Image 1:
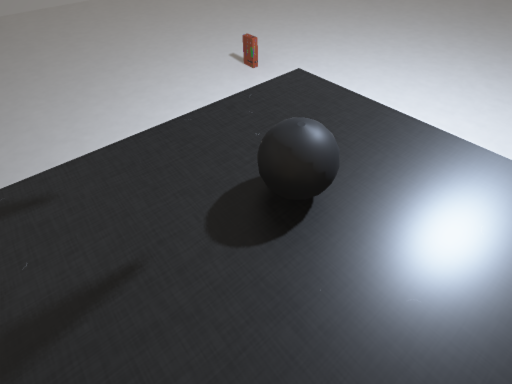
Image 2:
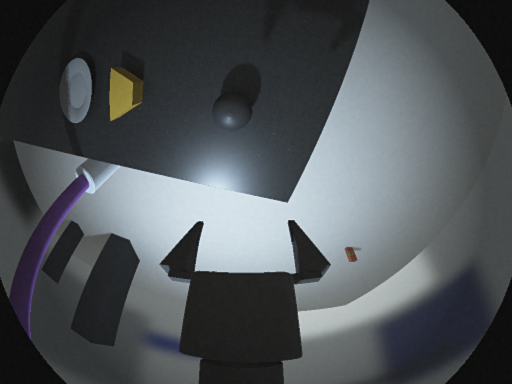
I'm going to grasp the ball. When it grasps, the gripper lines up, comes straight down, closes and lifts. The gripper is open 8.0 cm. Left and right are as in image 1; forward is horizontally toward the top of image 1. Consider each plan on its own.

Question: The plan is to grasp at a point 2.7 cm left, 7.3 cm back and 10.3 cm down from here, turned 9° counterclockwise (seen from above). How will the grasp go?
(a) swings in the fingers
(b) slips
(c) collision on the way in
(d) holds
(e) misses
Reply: e

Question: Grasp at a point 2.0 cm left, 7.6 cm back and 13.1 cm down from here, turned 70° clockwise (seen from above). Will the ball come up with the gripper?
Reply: Yes
